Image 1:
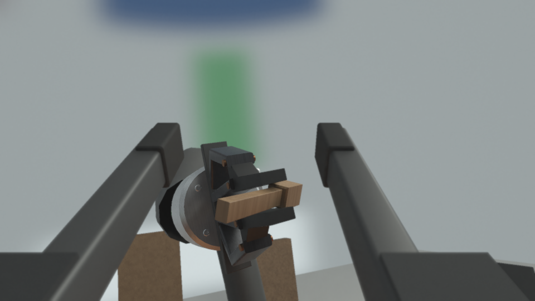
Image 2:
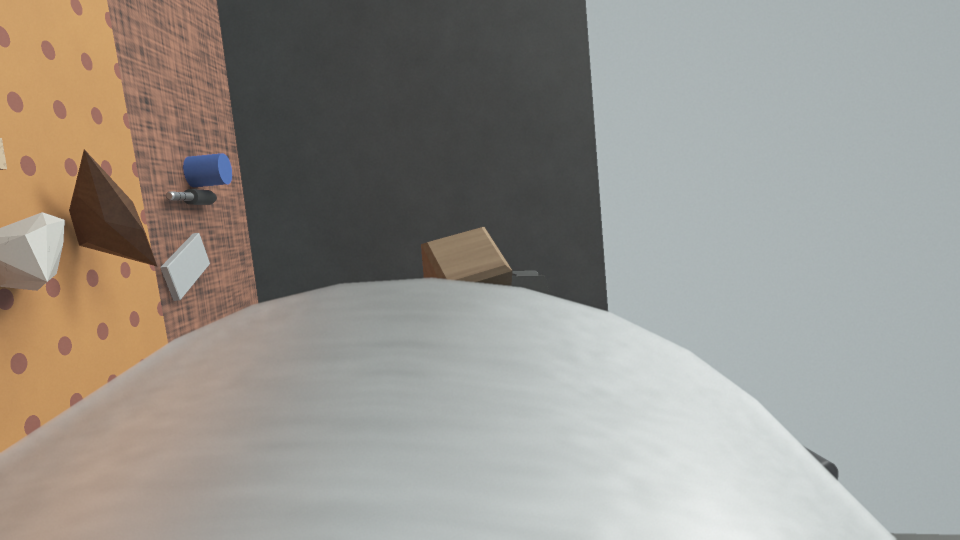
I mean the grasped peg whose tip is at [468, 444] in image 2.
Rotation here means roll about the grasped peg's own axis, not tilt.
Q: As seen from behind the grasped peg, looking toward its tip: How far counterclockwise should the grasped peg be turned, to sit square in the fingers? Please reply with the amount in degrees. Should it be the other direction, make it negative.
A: -24

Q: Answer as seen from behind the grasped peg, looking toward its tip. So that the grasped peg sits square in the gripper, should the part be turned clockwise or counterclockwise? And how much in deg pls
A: 24 degrees clockwise

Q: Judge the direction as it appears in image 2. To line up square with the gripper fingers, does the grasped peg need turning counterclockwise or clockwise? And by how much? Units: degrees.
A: 24 degrees clockwise
